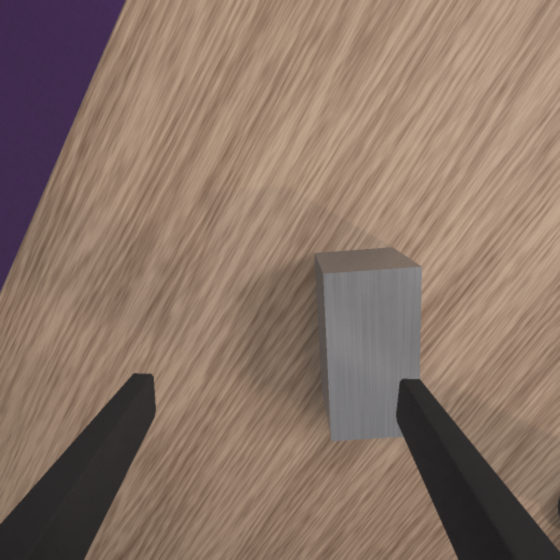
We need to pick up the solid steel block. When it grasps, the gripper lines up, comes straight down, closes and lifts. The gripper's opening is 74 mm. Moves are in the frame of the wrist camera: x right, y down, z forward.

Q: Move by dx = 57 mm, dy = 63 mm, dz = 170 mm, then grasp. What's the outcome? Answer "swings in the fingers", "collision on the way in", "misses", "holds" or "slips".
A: slips

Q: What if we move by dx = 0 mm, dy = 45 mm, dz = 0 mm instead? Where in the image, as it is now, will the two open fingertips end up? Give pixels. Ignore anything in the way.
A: (155, 541) and (397, 545)
